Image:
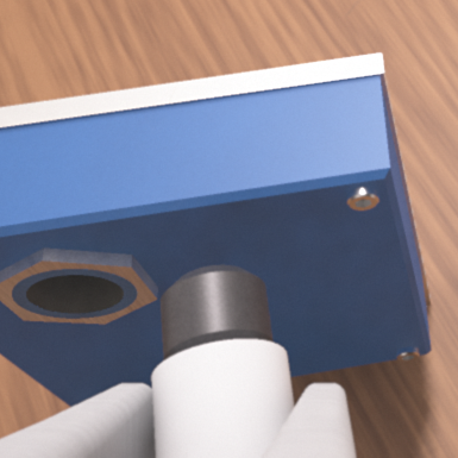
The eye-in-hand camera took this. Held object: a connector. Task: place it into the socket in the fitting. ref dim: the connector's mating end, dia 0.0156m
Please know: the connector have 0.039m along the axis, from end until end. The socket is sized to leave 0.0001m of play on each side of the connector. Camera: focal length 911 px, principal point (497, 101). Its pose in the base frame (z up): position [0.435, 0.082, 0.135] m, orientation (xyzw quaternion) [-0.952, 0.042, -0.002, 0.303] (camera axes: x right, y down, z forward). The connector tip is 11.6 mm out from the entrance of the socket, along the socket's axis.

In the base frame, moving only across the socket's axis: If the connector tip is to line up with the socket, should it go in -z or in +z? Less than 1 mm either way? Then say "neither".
-z
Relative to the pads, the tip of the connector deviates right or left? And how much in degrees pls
left, 15°
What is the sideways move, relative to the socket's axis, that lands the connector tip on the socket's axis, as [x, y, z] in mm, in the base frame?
[-29.6, -2.4, -19.7]
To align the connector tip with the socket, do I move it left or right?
left
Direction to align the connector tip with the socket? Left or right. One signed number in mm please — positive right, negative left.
-21.1
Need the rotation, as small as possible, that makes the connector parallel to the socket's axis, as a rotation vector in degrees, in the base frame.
[0, 0, -6]
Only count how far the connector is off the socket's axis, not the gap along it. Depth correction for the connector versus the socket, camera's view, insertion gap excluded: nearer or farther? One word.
farther
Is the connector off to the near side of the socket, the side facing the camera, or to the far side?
near
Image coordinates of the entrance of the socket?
(75, 294)
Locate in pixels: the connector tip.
(212, 282)
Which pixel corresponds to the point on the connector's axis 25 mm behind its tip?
(228, 442)
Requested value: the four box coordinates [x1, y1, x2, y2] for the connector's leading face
[176, 265, 248, 298]
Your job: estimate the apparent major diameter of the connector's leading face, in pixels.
74 px
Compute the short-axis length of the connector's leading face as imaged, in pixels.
32 px
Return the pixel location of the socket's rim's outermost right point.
(124, 294)
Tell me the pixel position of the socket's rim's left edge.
(26, 295)
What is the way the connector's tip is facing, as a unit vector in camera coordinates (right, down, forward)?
[-0.26, -0.79, 0.55]
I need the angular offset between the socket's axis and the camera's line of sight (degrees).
65°
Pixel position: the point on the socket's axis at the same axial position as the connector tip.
(69, 357)
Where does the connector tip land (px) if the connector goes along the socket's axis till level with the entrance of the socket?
(213, 216)
